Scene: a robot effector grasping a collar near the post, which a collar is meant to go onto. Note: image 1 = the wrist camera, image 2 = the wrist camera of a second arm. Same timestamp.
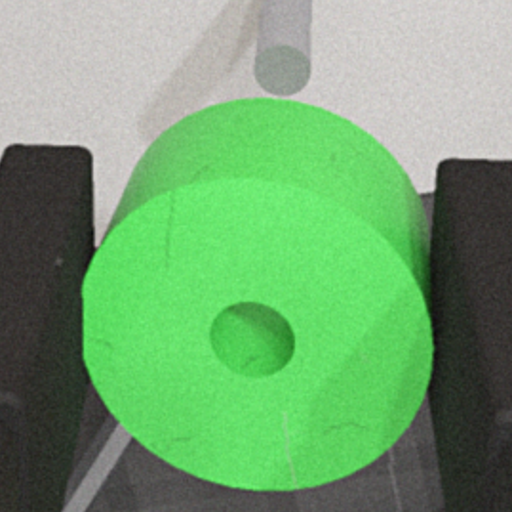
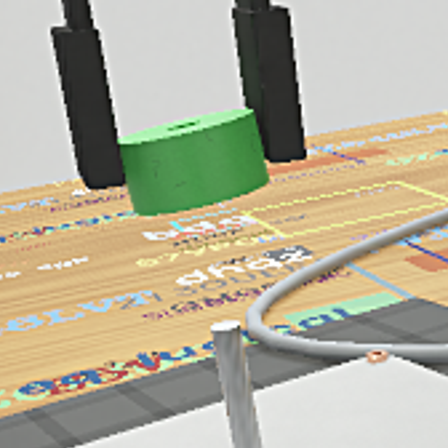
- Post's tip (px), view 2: (225, 325)
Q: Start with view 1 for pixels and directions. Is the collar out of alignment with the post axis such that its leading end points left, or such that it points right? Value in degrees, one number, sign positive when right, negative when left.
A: +4
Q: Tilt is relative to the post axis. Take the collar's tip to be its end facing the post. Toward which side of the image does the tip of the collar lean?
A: Right
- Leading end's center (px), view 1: (272, 240)
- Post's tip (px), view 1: (282, 70)
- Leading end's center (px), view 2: (202, 196)
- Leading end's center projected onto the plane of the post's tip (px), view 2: (227, 328)
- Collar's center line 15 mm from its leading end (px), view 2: (184, 131)
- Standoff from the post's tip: 32 mm
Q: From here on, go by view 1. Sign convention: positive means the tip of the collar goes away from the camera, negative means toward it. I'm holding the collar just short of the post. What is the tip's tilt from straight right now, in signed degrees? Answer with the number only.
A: 2
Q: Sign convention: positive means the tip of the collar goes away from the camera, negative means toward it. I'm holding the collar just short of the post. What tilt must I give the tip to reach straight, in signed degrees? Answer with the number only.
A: -2
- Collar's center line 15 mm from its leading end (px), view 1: (253, 331)
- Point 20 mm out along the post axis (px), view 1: (277, 153)
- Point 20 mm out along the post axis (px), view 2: (210, 245)
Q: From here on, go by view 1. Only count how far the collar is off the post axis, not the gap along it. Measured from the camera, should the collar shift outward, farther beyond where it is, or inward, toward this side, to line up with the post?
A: Inward
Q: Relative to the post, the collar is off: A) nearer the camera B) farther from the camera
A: B
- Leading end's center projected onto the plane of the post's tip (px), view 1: (281, 90)
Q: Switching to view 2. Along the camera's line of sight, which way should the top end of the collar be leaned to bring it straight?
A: Toward the camera
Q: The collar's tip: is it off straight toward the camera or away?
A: Toward, by 2°.
